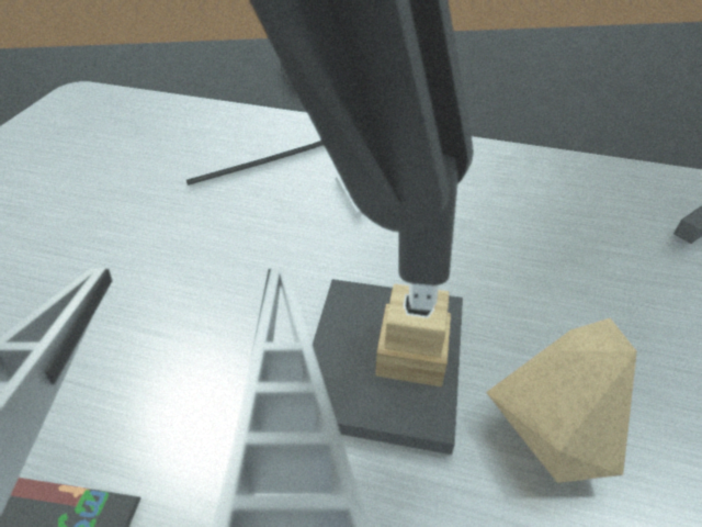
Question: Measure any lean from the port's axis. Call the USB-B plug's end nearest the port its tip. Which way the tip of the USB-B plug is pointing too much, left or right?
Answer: It points too much to the right.
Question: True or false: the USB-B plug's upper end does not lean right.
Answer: true
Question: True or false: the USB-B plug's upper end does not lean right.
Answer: true
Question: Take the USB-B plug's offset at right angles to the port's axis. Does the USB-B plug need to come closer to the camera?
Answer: No.
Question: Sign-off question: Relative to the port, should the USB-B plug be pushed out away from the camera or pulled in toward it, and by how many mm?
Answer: Out away from the camera, 8 mm
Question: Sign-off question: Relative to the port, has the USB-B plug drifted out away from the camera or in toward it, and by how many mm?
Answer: In toward the camera, 8 mm
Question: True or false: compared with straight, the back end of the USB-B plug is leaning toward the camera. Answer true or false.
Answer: true
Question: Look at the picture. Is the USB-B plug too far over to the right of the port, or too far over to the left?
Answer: right
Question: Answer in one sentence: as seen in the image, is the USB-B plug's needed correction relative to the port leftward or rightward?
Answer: Its needed correction is leftward.
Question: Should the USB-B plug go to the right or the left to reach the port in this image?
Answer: The left
